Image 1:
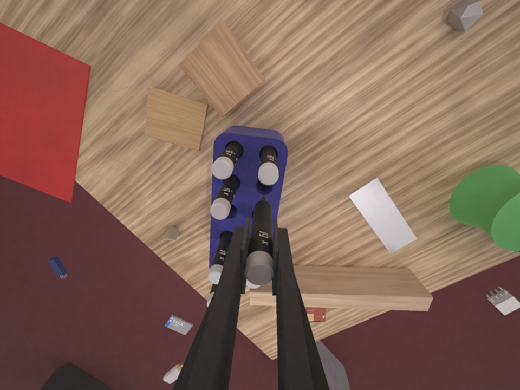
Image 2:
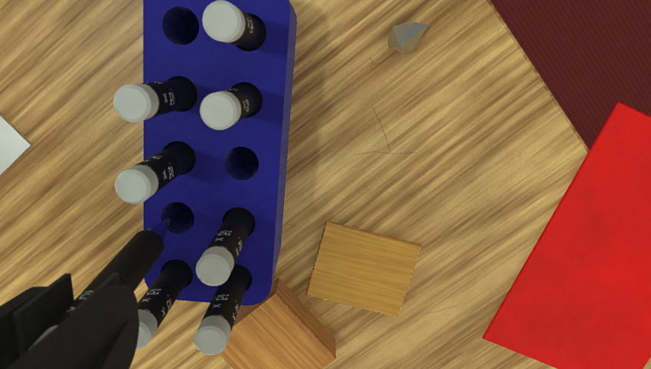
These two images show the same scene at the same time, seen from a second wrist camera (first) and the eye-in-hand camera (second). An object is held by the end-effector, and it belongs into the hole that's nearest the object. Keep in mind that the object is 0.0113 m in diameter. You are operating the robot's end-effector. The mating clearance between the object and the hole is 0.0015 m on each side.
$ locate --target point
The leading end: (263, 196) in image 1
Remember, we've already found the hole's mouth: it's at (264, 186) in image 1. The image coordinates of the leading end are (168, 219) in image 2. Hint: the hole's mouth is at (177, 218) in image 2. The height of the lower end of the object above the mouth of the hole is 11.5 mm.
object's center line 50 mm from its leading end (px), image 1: (261, 226)
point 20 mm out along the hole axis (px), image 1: (263, 196)
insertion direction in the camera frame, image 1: [0.04, -0.40, 0.92]
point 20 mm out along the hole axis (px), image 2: (162, 233)
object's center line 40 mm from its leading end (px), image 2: (131, 265)
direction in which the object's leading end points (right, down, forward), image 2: [-0.01, -0.31, 0.95]
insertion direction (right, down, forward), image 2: [0.00, -0.25, 0.97]
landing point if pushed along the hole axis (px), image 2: (177, 211)
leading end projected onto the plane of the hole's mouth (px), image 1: (264, 190)
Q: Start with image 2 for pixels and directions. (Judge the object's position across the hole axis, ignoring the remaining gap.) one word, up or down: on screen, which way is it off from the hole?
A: up
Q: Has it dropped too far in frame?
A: No
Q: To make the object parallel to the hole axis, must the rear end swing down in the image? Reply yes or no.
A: no
